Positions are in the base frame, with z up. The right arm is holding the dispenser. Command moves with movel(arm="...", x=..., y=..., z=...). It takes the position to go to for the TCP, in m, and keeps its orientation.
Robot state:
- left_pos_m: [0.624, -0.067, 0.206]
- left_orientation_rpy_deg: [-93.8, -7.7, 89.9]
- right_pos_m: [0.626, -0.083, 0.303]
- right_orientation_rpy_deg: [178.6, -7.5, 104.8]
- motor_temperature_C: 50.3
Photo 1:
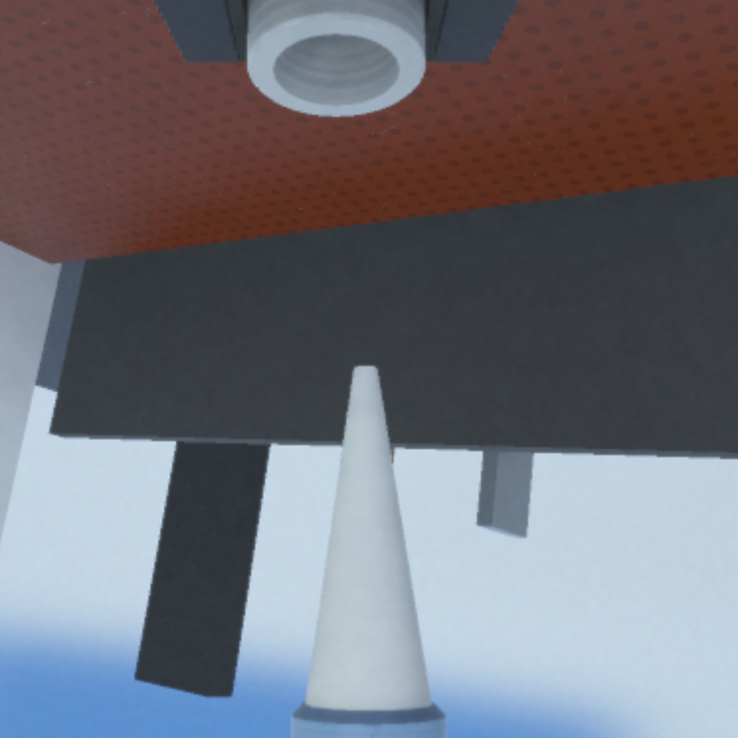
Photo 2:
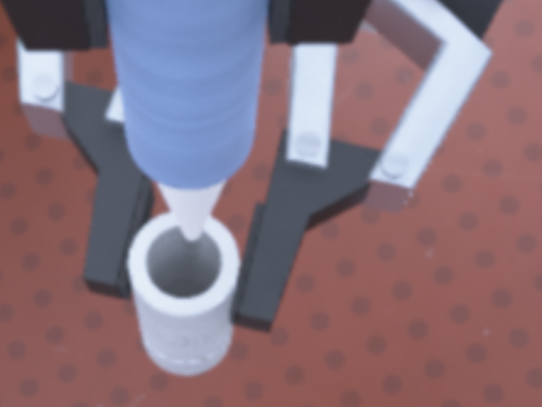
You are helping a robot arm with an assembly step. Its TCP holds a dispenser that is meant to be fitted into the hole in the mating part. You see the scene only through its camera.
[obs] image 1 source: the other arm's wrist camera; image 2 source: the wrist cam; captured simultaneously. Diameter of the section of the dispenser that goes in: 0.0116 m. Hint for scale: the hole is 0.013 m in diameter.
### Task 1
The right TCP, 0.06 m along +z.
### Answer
movel(arm="right", x=0.626, y=-0.083, z=0.363)
